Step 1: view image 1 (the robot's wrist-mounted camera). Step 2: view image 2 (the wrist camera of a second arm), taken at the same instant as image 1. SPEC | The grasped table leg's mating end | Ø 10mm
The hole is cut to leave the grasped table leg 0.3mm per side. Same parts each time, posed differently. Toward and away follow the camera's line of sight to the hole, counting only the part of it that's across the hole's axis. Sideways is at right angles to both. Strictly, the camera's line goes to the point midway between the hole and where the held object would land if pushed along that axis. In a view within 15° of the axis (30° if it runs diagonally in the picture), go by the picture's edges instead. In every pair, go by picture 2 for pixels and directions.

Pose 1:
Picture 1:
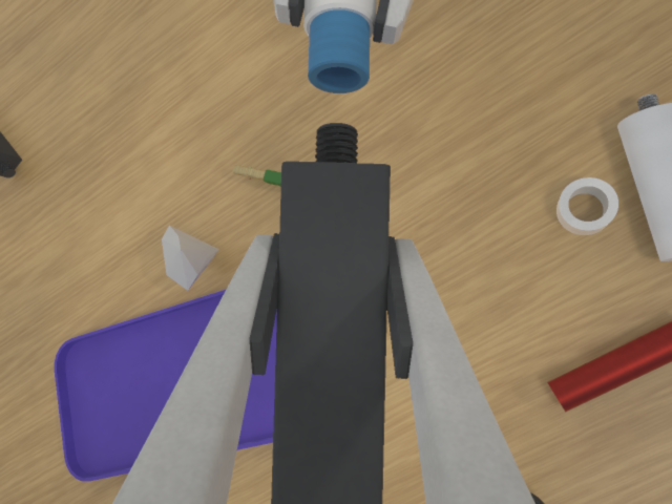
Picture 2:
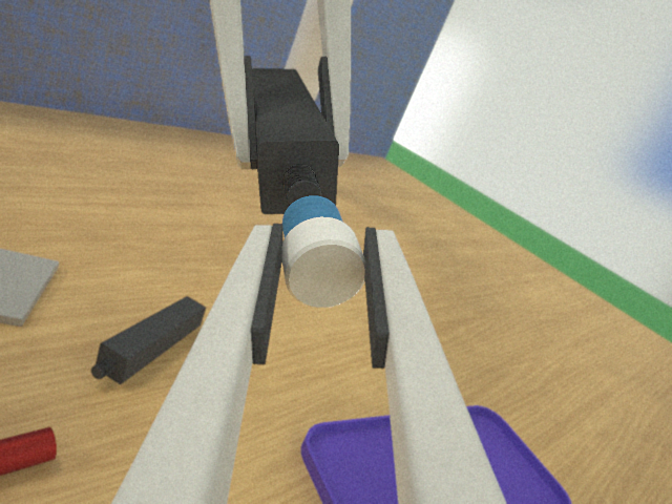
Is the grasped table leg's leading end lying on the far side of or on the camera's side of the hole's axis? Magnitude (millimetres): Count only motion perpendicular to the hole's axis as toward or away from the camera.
0.0 mm

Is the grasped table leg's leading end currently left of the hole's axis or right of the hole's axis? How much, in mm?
0.0 mm

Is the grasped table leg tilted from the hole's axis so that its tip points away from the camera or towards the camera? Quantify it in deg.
0°

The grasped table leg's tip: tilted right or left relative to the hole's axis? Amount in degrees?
0°
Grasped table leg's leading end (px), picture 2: [304, 197]
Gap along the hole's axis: 13.3 mm

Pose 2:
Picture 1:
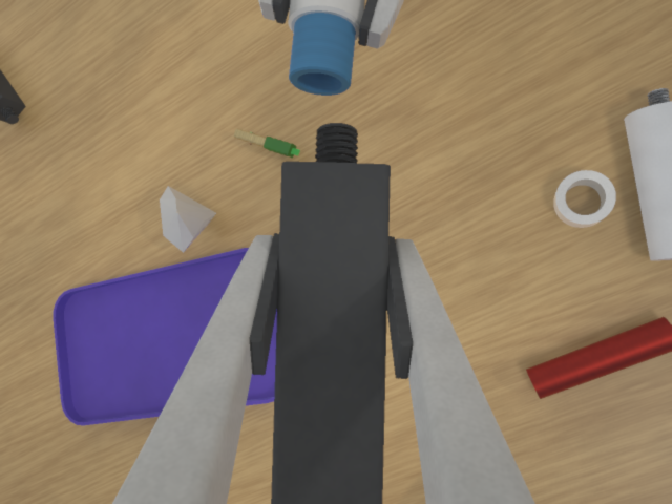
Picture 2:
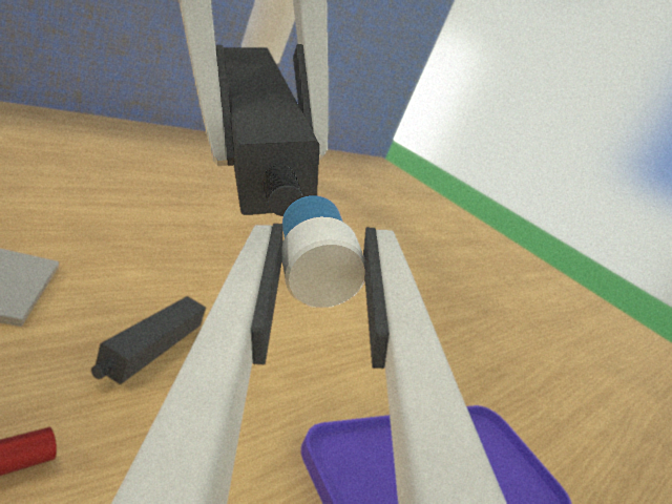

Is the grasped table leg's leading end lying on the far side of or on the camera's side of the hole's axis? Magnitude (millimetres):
Camera's side, 1.1 mm

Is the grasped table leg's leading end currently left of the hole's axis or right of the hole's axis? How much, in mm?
Left, 5.1 mm

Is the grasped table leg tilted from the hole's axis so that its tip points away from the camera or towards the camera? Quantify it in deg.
Away, 6°

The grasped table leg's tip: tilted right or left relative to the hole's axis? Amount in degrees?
Right, 3°
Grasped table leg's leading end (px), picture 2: [286, 202]
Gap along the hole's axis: 11.2 mm

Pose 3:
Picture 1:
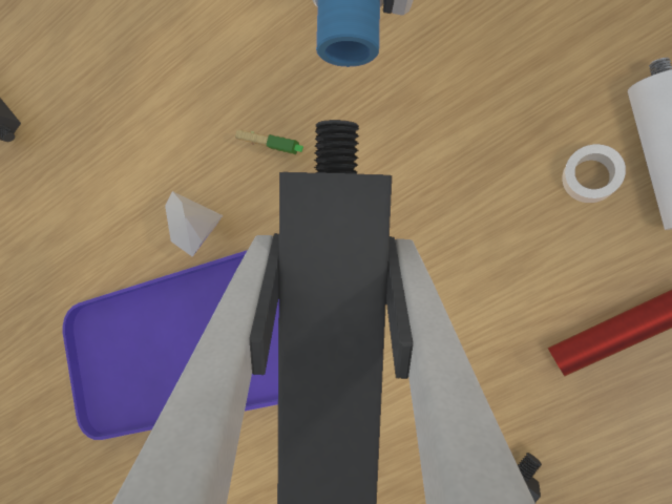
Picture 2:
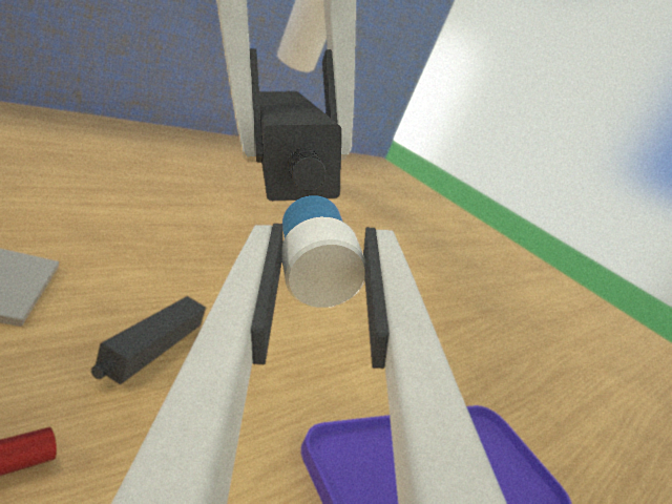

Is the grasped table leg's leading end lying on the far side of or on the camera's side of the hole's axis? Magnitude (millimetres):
Camera's side, 3.4 mm

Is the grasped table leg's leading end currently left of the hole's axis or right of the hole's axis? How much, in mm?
Right, 3.1 mm

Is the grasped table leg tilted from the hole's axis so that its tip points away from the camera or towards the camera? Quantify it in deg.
Towards, 8°

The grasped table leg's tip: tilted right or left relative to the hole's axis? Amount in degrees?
Right, 2°
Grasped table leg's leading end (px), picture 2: [309, 174]
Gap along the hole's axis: 18.9 mm

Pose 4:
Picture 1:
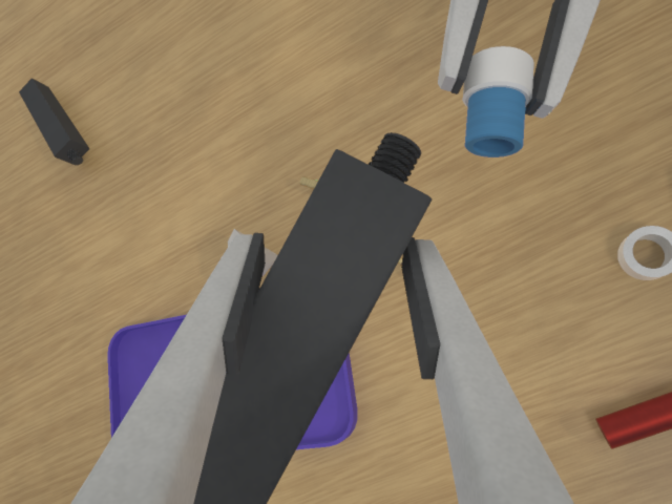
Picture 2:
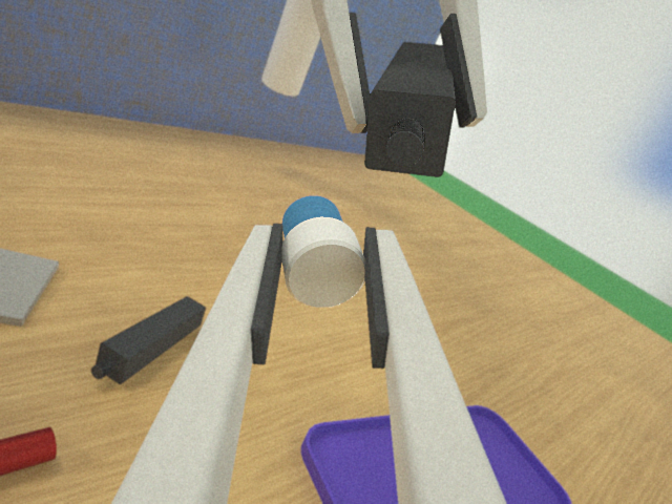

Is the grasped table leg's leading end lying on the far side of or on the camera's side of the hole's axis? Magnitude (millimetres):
Camera's side, 1.3 mm

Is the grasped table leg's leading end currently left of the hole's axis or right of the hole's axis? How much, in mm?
Right, 29.0 mm

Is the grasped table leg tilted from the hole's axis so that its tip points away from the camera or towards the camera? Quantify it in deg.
Towards, 11°

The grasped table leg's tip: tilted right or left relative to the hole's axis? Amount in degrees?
Left, 18°
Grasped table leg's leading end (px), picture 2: [404, 149]
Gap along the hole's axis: 8.6 mm

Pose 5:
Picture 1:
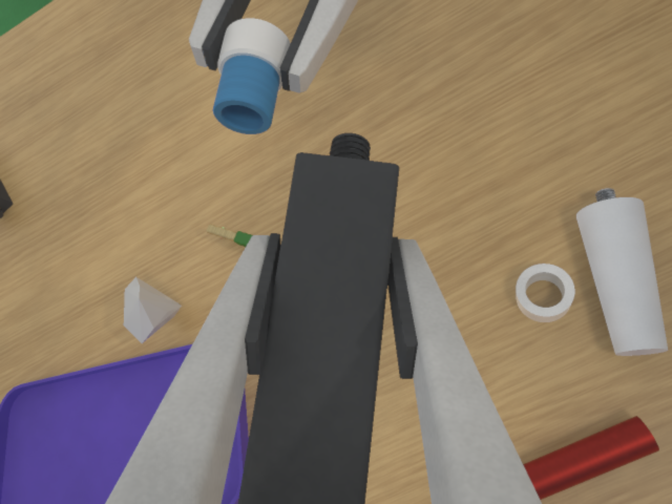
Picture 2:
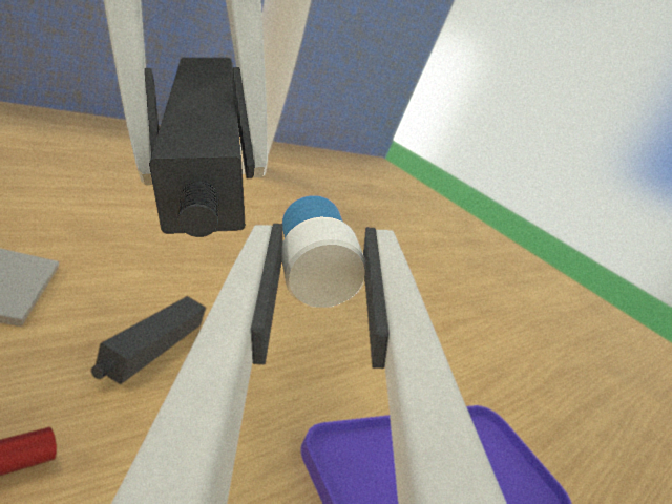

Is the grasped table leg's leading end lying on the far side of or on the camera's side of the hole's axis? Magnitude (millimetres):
Camera's side, 0.6 mm

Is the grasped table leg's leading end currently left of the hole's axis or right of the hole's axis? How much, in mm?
Left, 27.6 mm

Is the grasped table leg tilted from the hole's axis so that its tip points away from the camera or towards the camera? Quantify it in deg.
Away, 4°

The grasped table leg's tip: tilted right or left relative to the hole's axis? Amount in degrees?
0°
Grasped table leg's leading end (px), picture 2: [198, 222]
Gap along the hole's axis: 3.5 mm

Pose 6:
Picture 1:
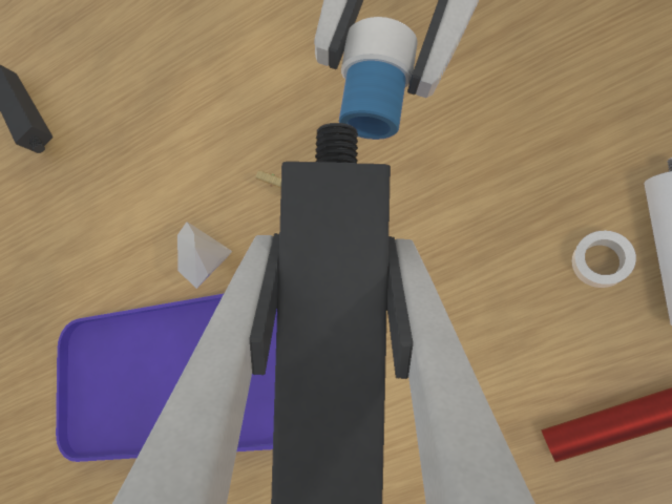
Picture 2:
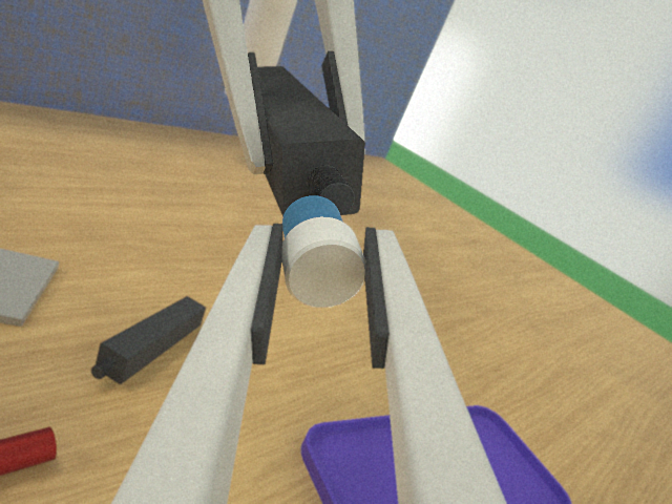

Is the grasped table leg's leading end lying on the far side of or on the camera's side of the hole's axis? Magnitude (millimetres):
Camera's side, 1.0 mm

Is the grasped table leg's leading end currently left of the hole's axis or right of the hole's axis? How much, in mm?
Right, 7.8 mm

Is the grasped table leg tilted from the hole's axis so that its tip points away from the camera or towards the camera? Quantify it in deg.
Away, 2°

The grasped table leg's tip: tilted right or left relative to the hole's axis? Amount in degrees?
Right, 7°
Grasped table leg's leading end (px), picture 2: [337, 200]
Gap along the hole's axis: 3.9 mm
